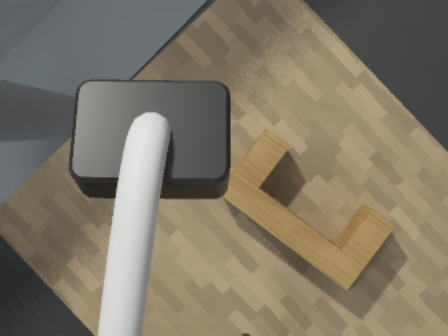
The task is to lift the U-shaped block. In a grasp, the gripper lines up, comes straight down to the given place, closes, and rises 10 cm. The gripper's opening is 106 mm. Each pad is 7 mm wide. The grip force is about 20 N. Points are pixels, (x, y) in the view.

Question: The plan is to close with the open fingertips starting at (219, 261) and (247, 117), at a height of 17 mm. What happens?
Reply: A finger catches its edge, and pushes it aside.
